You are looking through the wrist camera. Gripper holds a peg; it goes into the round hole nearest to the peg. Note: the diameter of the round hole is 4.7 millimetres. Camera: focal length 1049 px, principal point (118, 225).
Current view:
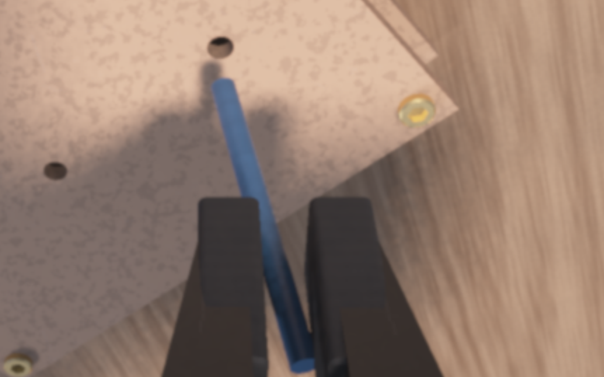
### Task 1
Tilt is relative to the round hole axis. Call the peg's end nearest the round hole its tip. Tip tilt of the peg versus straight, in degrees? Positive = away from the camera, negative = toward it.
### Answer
-12°

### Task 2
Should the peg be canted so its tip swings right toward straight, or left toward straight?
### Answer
Right

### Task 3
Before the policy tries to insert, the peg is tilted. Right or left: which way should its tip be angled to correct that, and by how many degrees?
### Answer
Right, 7 degrees

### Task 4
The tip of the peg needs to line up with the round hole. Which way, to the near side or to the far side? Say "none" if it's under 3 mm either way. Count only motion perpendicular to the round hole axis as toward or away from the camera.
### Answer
none

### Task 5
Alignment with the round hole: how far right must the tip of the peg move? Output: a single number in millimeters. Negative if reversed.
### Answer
0
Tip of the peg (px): (222, 86)
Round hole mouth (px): (220, 47)
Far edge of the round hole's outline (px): (221, 58)
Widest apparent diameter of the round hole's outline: 27 px
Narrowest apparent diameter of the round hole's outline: 23 px
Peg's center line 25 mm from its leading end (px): (257, 204)
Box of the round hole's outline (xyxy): [206, 36, 234, 59]
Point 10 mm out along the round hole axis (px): (224, 81)
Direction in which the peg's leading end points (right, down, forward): [-0.15, -0.79, 0.59]
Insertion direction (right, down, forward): [0.01, -0.68, 0.73]
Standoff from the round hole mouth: 10 mm
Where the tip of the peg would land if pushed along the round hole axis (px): (219, 53)
